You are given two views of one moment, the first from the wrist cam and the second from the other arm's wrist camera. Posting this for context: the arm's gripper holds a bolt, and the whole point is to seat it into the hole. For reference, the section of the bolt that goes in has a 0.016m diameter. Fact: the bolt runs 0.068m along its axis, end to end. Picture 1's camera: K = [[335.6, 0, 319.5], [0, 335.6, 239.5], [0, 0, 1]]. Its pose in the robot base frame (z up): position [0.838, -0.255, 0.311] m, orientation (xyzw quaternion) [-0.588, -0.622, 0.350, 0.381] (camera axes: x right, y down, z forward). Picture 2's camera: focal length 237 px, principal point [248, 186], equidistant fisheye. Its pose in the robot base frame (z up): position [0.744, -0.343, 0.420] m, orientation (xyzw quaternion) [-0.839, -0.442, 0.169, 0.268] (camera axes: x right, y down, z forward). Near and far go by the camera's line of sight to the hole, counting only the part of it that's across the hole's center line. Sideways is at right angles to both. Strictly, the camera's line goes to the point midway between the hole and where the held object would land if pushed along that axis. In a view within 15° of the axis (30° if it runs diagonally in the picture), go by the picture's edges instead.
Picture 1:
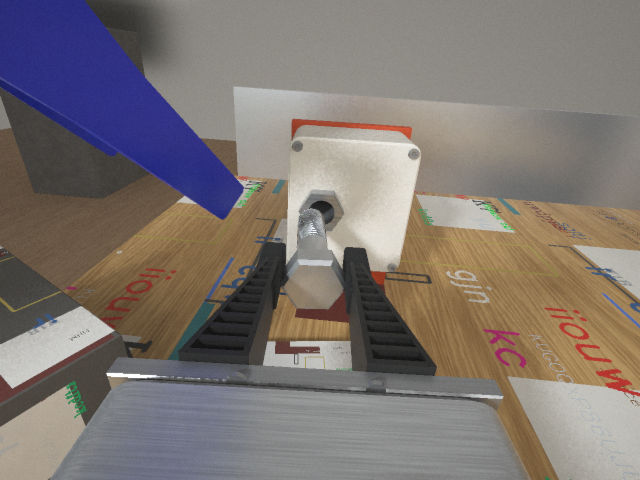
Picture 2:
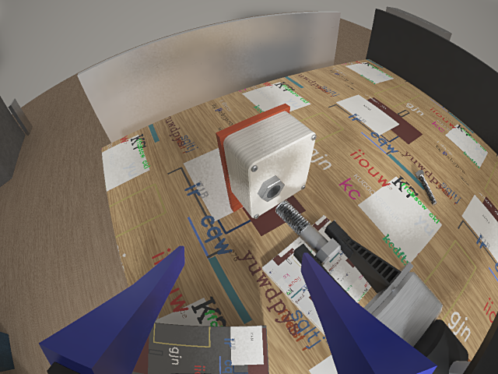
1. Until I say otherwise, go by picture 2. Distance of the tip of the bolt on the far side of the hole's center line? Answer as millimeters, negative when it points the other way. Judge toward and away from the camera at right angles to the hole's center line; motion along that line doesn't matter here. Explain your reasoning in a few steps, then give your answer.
Picture 2: leading end at [281, 206], hole at [273, 191]
Picture 1: leading end at [311, 220], hole at [321, 213]
Let g be the gap along the axis, d the offset away from picture 2's camera, and s the offset to the right in picture 2
s ≈ -4.2 mm
In picture 2 it looks 15.0 mm out along the axis: 0.89 g + 0.45 d = 15.0
In picture 1 it looks 4.5 mm out along the axis: 0.39 g + 0.85 d - 0.35 s = 4.5
Solving: g = 19.6 mm, d = -5.4 mm
Final answer: -5.4
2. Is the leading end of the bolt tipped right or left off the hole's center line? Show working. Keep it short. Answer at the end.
Leading end at [281, 206]
50 mm back along its center line: [317, 242]
If it were straight, that would be at [315, 244]
The difference has a component of 3.0 px right
At about 1.13 px/mm, that's 3.0 / 1.13 = 2.7 mm
Its rear end leans asin(2.7 / 50) = 3° that way, so its leading end points left
Final answer: Left
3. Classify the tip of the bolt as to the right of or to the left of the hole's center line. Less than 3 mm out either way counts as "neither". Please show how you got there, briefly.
Leading end at [281, 206], hole at [273, 191]
Gap along the axis ≈ 19.5 mm
Pushed straight in, it lands at [269, 192]
Its miss has a component of 4.2 px left
Scale that way ≈ 0.99 px/mm
Offset = 4.2 / 0.99 = 4.2 mm
Final answer: Left
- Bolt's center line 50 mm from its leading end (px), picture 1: [312, 264]
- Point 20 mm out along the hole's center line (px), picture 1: [321, 226]
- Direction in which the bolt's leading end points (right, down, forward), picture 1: [-0.04, -0.46, 0.89]
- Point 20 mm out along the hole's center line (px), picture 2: [285, 205]
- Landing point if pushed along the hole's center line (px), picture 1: [312, 207]
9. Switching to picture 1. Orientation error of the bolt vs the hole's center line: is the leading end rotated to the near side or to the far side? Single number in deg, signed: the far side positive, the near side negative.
0
